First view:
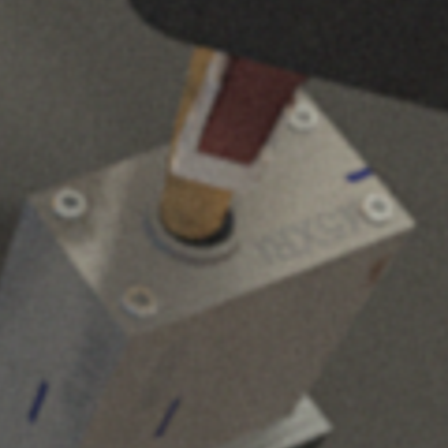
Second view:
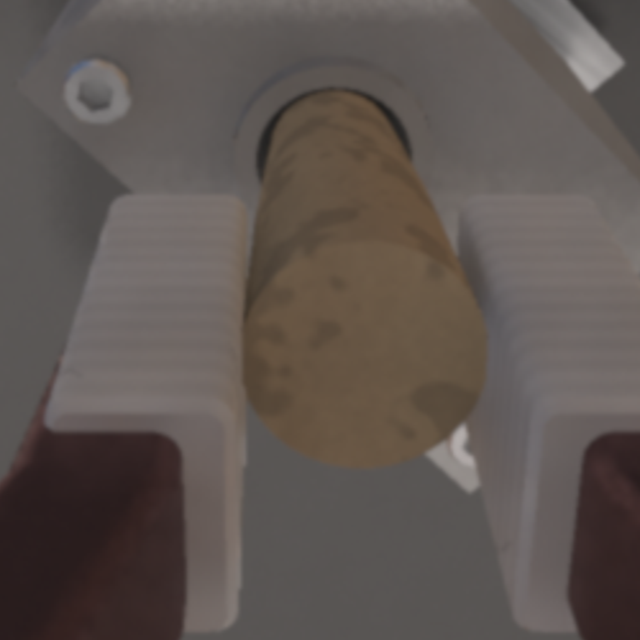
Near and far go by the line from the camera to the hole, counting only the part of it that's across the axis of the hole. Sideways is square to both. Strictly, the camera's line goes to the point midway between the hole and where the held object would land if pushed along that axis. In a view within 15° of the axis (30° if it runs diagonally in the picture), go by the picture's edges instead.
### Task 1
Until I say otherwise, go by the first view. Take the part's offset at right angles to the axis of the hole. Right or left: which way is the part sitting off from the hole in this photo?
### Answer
left
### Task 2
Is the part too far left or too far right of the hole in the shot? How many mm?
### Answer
Left, 1.3 mm
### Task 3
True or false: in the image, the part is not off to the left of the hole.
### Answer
False
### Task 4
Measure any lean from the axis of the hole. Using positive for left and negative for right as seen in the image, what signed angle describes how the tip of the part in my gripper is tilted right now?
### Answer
-5.6°
